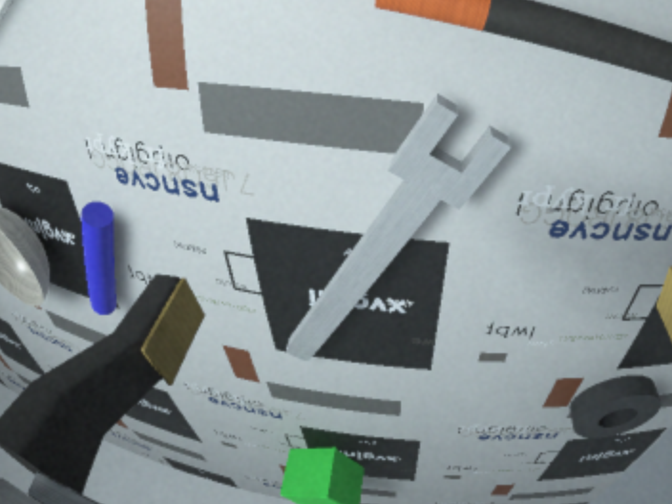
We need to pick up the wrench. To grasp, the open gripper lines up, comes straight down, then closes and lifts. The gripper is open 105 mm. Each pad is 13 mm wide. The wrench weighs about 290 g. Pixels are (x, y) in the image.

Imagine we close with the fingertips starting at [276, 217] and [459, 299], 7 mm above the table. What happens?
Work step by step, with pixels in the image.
Way in: clear.
The fingers overlap it by 3 mm from their tips.
Width at the pads: 16 mm
Once gripped, the pads press on it head-on.
Weight: about 290 g
Center of mass: [371, 256], 3 mm horizontally from the middle of where it's gripped
The pads can hold that.
Answer: It's held firmly, and lifts cleanly.
